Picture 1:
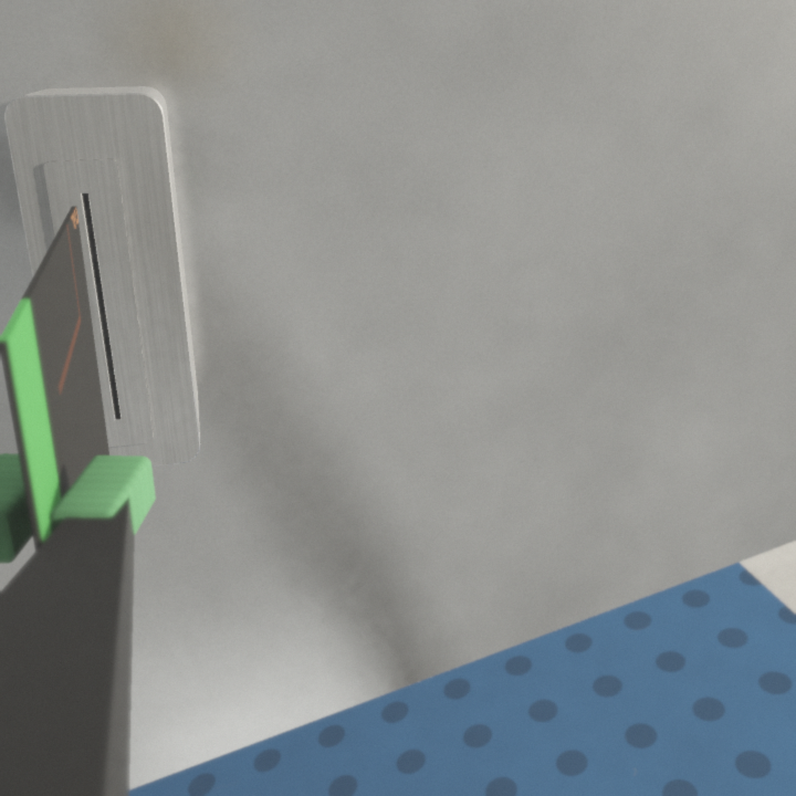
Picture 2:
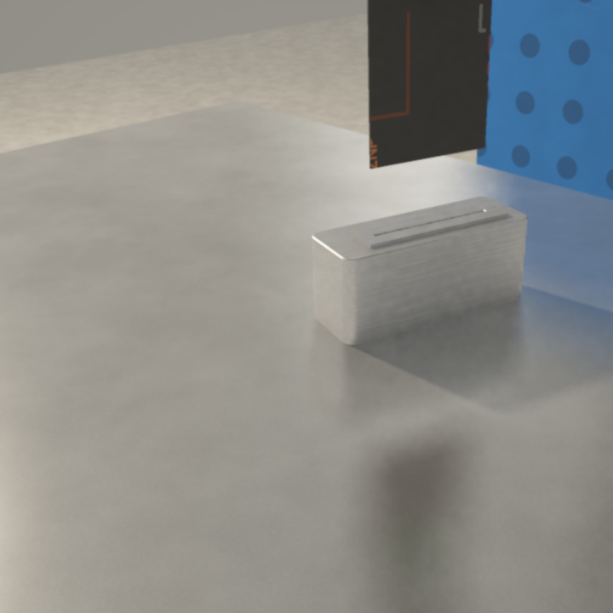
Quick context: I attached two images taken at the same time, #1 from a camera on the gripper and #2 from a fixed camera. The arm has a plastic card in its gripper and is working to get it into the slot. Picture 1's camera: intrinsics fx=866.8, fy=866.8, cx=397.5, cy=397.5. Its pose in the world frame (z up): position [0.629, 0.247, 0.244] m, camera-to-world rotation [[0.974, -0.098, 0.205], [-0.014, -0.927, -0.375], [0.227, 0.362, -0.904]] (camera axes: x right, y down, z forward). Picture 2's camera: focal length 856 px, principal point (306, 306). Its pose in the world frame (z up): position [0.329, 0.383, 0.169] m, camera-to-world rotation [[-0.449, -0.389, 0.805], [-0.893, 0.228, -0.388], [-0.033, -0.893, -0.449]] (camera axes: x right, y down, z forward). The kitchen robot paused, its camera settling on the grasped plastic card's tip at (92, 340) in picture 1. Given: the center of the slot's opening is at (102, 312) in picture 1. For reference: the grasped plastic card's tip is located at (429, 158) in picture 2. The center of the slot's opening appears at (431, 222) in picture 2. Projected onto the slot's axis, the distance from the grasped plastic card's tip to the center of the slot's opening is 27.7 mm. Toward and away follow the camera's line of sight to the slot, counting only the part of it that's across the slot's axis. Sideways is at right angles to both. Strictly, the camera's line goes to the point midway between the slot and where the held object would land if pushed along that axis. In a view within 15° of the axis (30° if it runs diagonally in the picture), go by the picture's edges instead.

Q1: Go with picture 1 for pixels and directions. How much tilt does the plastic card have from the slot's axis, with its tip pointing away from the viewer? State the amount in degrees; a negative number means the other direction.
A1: 1
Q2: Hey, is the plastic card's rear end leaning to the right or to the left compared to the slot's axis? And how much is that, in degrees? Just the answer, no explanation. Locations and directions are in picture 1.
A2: 1° right
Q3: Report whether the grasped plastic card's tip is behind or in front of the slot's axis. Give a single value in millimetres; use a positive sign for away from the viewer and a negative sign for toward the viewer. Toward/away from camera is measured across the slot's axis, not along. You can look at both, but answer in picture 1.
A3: -1.9
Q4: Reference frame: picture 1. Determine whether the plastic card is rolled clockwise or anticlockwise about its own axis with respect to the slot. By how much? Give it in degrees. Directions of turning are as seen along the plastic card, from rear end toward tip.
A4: 1° clockwise
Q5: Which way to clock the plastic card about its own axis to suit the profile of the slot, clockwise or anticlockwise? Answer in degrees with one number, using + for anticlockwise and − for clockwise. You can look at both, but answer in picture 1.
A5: 1
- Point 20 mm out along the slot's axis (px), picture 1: (94, 338)
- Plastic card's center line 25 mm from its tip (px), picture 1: (82, 382)
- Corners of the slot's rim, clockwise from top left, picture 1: (82, 198), (88, 197), (120, 415), (114, 416)
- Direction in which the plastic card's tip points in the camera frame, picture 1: [-0.25, -0.36, 0.90]
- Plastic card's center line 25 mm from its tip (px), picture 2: (430, 95)
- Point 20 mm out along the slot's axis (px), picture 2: (432, 176)
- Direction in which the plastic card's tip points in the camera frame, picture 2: [0.04, 0.90, 0.43]
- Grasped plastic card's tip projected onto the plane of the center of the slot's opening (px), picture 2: (426, 223)
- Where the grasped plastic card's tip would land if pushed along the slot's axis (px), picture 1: (103, 304)
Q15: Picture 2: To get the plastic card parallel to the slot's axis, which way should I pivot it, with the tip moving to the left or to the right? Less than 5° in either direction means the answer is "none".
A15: none
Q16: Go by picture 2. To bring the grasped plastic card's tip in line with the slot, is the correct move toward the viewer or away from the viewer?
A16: Away
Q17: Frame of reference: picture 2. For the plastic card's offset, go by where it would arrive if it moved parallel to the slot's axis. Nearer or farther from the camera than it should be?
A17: nearer
